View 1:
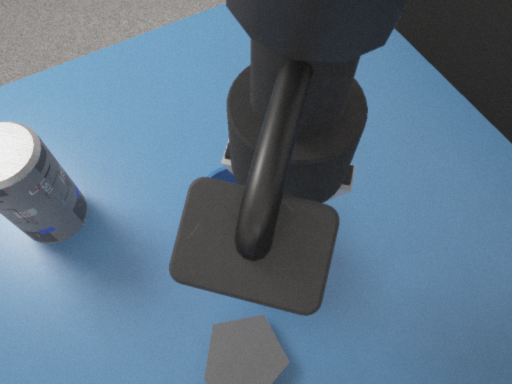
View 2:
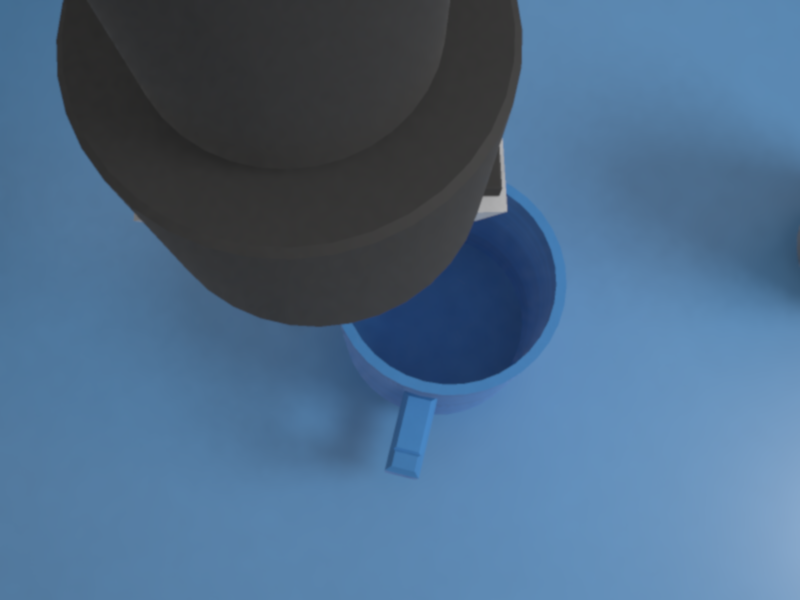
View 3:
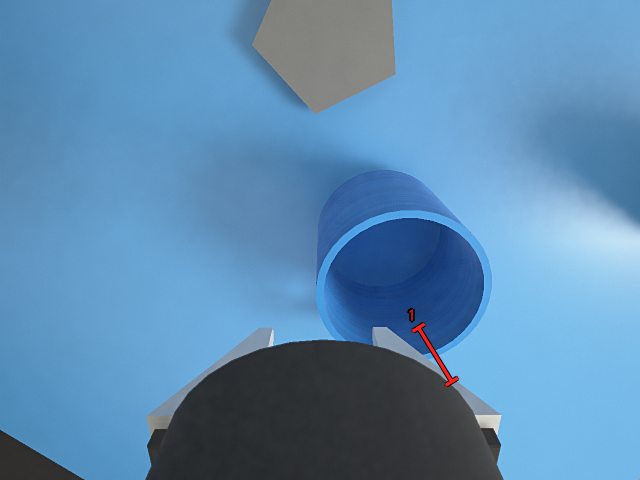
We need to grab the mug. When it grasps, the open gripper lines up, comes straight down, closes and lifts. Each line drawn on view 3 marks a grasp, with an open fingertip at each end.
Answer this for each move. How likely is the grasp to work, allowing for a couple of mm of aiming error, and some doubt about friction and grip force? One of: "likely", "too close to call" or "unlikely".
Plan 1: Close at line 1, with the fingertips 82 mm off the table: unlikely
